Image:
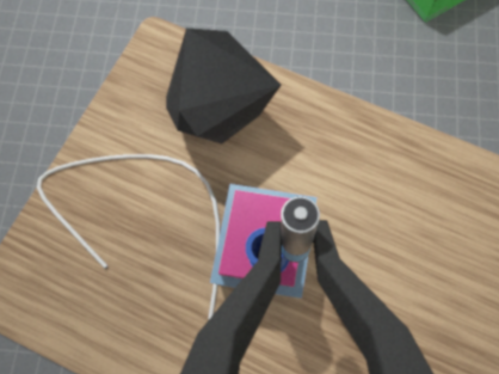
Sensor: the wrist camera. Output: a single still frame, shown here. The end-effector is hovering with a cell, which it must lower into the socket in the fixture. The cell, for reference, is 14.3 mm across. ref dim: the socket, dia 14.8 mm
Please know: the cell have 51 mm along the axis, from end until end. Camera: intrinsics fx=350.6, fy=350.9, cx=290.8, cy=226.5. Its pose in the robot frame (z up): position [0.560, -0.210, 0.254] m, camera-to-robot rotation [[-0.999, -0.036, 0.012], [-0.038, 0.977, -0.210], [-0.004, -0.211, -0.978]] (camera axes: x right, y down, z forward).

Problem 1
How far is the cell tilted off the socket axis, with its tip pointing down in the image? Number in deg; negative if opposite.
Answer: +6
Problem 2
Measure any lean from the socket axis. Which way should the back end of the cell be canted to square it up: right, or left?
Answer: It should be canted left.
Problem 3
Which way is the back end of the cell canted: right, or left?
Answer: It's canted right.
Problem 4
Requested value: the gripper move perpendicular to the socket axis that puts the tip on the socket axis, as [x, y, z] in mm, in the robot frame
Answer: [15.7, -1.1, 0.0]
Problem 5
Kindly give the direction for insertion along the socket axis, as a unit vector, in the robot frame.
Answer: [0.00, 0.00, -1.00]
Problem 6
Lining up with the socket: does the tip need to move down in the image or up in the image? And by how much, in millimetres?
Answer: 2 mm up
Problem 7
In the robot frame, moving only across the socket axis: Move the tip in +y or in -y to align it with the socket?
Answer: -y
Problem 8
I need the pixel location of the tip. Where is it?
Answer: (295, 248)
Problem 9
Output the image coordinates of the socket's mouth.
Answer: (265, 247)
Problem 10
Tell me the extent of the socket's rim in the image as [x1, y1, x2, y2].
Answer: [251, 233, 279, 261]
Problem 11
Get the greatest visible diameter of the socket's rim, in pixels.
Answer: 28
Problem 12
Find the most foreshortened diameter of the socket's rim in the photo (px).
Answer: 28
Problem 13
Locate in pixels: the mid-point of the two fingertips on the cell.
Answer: (297, 232)
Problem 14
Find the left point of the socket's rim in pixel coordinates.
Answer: (251, 247)
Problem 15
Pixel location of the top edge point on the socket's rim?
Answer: (265, 233)
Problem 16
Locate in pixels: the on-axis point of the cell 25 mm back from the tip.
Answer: (297, 234)
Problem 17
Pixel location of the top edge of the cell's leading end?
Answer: (295, 235)
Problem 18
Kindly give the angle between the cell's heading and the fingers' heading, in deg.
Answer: 51
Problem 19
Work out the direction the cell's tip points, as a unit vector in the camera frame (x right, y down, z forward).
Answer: [-0.02, 0.31, 0.95]
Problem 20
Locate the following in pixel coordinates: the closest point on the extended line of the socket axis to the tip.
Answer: (264, 245)
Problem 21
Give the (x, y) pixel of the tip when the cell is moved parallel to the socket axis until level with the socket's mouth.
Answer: (295, 250)
